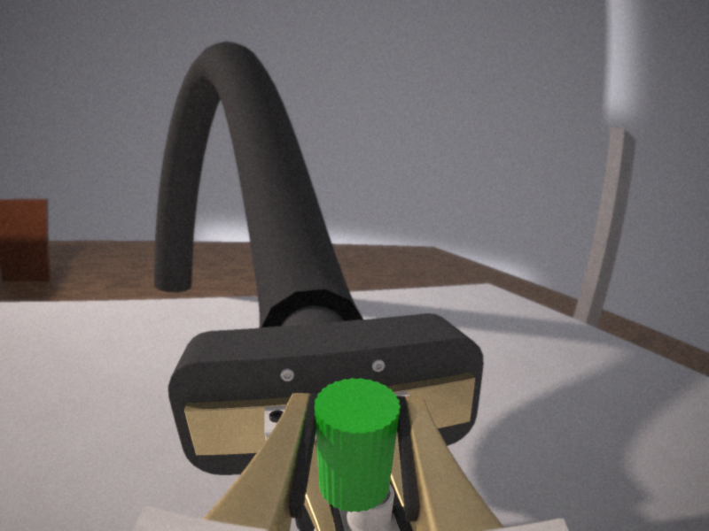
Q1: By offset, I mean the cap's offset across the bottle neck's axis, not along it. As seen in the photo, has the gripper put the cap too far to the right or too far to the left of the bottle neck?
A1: It has put it too far to the left.
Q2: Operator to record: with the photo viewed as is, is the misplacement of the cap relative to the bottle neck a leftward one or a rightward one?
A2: Leftward
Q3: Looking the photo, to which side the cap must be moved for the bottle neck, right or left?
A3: Right
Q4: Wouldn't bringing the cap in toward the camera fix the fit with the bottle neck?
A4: No
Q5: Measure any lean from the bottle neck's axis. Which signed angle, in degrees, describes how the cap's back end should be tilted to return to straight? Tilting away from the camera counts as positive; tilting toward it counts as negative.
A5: +3°
